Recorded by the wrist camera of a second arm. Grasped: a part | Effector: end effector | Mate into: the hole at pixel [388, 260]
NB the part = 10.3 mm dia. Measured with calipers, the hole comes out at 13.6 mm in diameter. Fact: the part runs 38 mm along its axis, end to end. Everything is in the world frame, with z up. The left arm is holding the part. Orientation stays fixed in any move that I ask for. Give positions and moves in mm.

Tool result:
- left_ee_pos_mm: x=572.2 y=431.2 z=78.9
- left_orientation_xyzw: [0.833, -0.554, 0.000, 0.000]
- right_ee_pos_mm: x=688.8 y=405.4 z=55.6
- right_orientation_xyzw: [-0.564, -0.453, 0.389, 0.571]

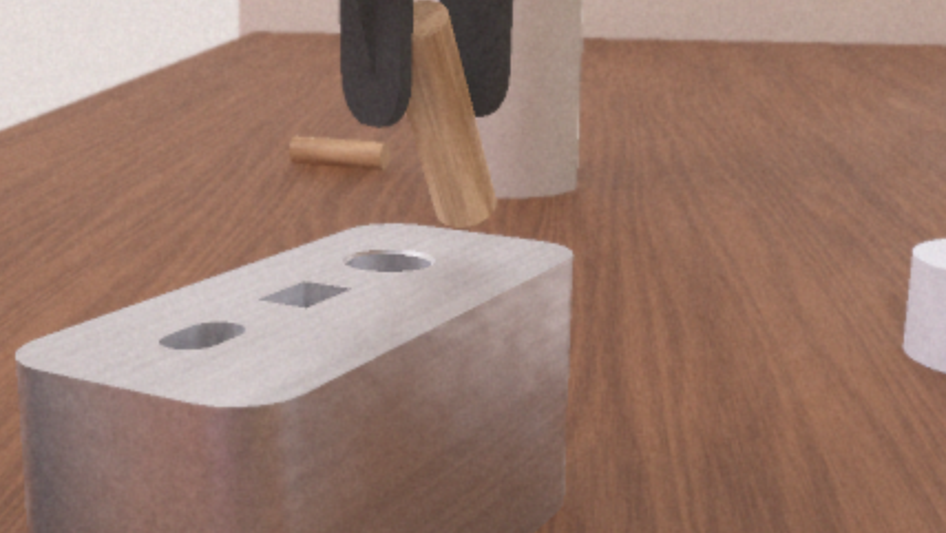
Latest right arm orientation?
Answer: [-0.564, -0.453, 0.389, 0.571]
